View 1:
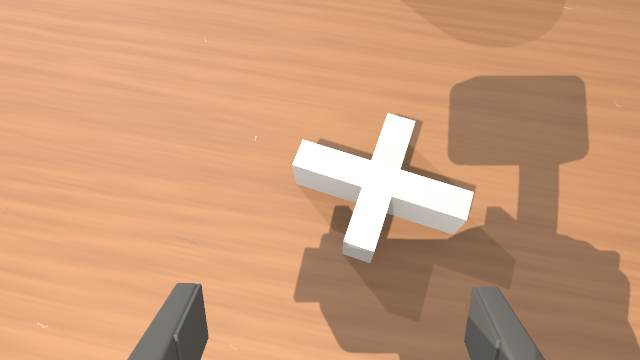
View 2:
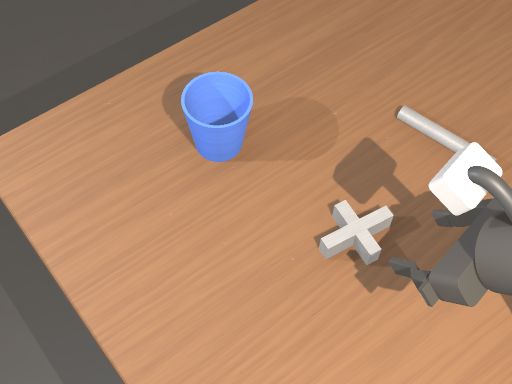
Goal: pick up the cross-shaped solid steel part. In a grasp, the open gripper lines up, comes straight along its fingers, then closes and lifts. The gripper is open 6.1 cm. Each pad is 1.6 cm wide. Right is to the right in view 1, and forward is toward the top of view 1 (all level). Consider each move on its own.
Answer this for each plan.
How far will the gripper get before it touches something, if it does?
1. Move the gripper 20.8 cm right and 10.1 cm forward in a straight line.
All the way
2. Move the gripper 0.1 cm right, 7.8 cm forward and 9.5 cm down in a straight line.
About 10.3 cm
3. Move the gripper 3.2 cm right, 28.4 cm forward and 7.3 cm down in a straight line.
About 24.0 cm
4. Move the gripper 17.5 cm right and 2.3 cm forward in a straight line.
All the way
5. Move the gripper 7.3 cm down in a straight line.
All the way
